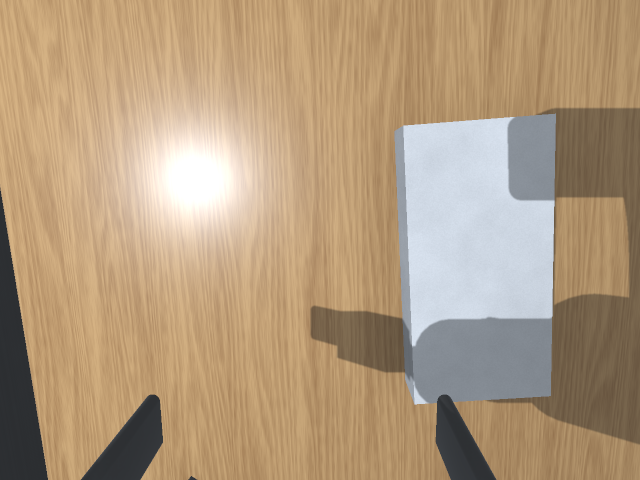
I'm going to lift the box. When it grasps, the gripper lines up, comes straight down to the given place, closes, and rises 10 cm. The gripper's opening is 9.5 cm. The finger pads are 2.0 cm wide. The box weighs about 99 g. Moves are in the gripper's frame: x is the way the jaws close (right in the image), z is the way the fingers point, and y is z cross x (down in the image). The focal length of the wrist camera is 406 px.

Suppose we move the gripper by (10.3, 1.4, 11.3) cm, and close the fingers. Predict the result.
It's held firmly, and lifts cleanly.
